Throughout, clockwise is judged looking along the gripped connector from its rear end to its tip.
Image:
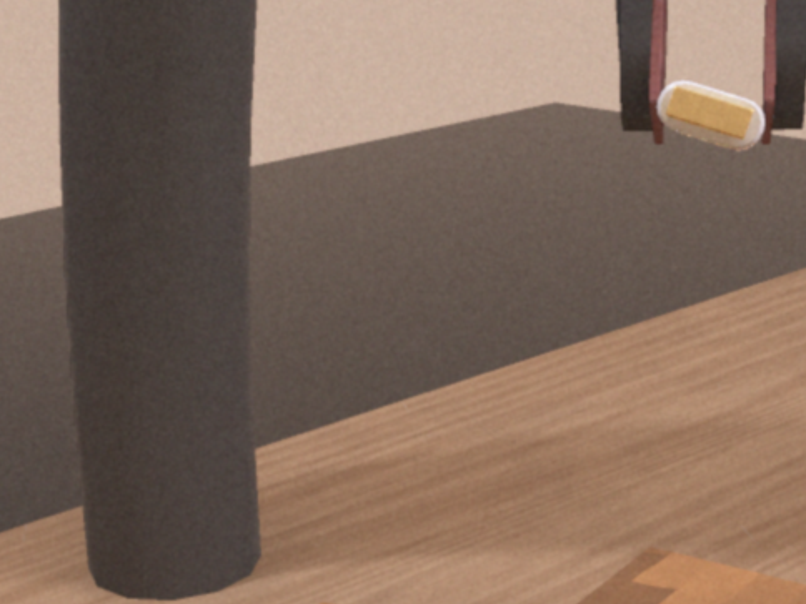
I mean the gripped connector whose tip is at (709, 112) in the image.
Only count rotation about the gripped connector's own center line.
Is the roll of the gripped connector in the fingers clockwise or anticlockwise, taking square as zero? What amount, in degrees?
Anticlockwise, 18°
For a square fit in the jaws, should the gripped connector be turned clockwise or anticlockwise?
Clockwise
